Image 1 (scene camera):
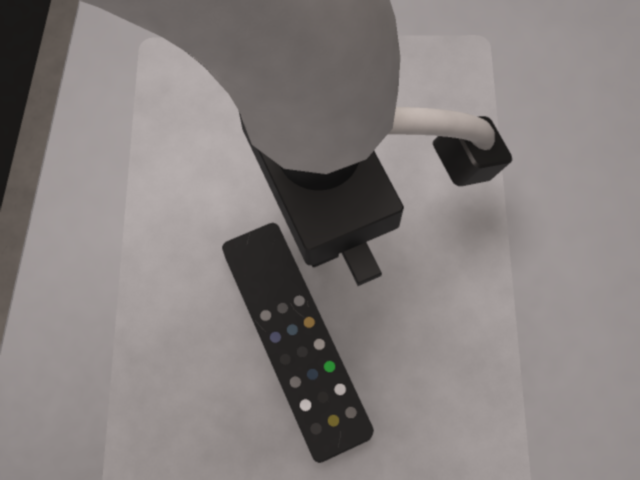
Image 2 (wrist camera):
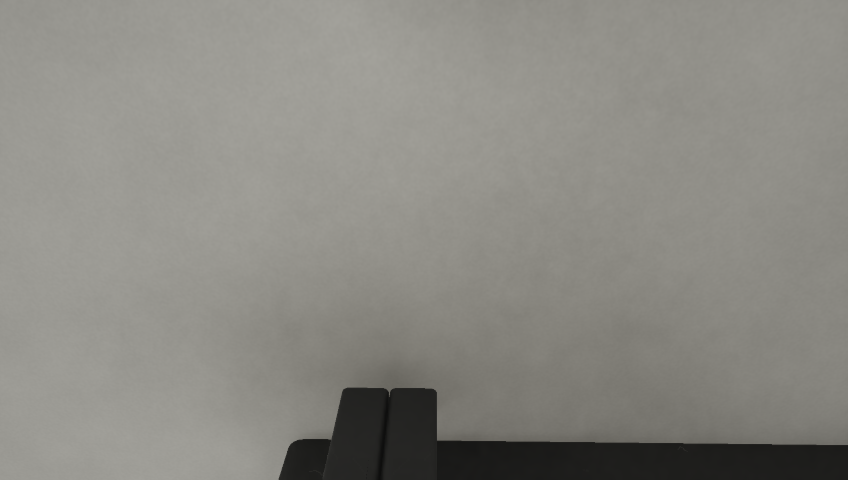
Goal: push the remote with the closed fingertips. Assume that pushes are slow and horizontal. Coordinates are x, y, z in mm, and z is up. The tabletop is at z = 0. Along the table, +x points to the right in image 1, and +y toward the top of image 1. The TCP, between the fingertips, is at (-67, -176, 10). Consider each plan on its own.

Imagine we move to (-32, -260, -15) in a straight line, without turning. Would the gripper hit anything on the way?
Yes

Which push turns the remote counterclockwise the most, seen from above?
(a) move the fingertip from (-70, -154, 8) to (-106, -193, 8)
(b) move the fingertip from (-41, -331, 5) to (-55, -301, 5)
(a)

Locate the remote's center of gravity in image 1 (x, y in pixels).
(295, 338)

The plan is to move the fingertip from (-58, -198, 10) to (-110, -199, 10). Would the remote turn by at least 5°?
Yes.

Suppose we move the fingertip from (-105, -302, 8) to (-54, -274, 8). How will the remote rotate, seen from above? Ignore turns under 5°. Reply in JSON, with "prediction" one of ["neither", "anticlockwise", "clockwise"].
{"prediction": "anticlockwise"}

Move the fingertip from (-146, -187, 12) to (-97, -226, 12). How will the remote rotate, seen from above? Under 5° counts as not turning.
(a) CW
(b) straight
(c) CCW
a

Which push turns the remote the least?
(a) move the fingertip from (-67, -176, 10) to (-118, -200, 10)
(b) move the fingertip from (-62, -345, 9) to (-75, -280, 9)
(b)

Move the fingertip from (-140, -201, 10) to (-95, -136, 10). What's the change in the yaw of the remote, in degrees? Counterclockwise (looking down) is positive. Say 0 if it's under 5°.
-23

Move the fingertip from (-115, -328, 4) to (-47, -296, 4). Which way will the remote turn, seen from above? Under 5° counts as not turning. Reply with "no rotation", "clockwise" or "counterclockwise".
counterclockwise

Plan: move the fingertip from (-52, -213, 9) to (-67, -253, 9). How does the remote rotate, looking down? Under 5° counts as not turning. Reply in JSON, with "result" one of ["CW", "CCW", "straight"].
{"result": "CW"}

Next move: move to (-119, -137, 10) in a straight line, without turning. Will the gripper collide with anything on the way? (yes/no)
yes

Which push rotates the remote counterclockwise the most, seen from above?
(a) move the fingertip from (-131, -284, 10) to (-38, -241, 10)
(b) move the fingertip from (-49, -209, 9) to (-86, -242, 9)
(a)
